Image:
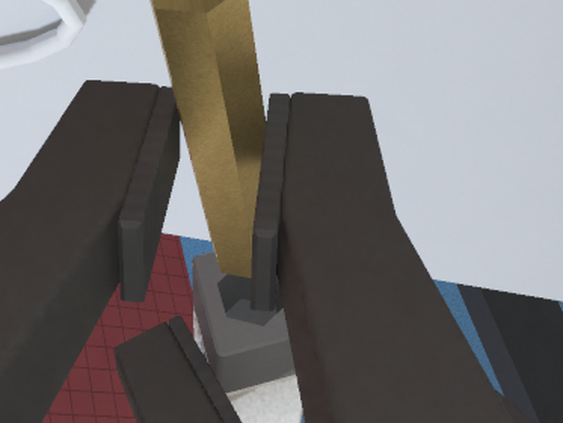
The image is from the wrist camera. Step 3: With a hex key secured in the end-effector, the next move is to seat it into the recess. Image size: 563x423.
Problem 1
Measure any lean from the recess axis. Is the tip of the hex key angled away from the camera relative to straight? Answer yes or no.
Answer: yes
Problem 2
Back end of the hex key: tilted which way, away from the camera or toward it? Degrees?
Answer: Toward the camera, 3°
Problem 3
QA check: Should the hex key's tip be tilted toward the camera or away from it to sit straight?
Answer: The tip should be tilted 3° toward the camera.
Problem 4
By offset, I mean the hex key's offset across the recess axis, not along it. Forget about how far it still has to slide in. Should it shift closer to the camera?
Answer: No
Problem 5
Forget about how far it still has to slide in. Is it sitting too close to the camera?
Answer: Yes
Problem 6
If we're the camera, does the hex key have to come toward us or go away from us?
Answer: away from us
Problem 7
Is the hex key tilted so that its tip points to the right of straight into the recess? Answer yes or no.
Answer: yes
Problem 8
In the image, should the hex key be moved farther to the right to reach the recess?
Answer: Yes
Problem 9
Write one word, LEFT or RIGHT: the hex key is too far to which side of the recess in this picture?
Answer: LEFT
